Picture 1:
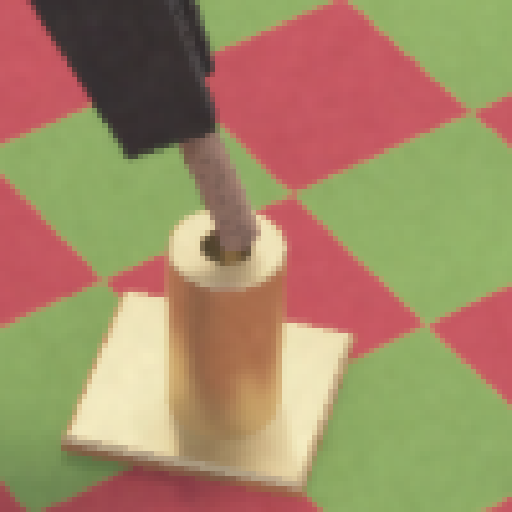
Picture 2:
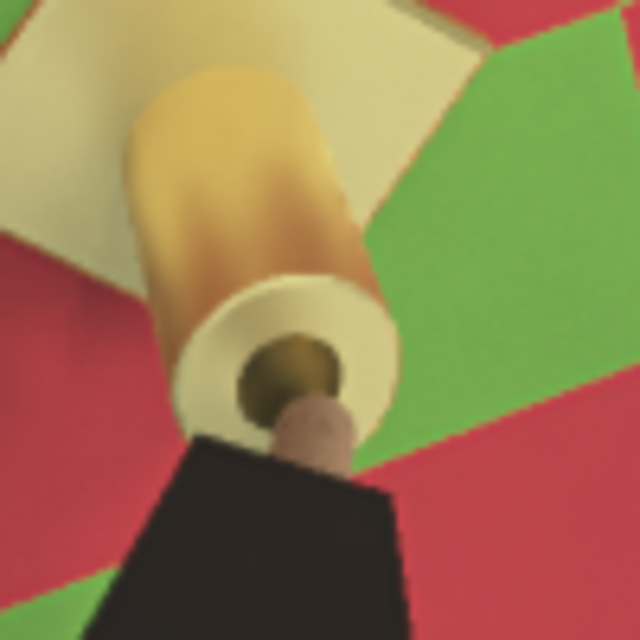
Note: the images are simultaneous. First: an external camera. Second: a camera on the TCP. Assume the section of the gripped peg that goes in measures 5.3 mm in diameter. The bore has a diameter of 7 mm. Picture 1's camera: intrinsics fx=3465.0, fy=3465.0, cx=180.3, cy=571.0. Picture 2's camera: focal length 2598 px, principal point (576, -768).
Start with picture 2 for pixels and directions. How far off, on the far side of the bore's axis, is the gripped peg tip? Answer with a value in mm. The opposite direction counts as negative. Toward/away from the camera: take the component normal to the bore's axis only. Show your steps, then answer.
Picture 2: tip at (316, 433), bore at (289, 383)
Picture 1: tip at (242, 238), bore at (226, 246)
Let g be the gap along the axis, d the offset away from picture 2's camera, and s the offset to the right in picture 2
s ≈ 0.7 mm
In picture 2 it looks 3.4 mm out along the axis: 0.6 g + 0.8 d = 3.4
In picture 1 it looks 0.9 mm out along the axis: 0.73 g - 0.55 d + 0.4 s = 0.9
Solving: g = 2.6 mm, d = 2.3 mm
Answer: 2.3
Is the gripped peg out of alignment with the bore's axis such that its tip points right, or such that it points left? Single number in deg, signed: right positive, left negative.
13
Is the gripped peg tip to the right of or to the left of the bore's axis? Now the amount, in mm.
right, 0.7 mm
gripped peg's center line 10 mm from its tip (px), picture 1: (215, 177)
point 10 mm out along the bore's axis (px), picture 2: (319, 483)
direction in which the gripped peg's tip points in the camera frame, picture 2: [0.00, 0.00, 1.00]
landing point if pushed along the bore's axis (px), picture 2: (308, 407)
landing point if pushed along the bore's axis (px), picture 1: (241, 254)
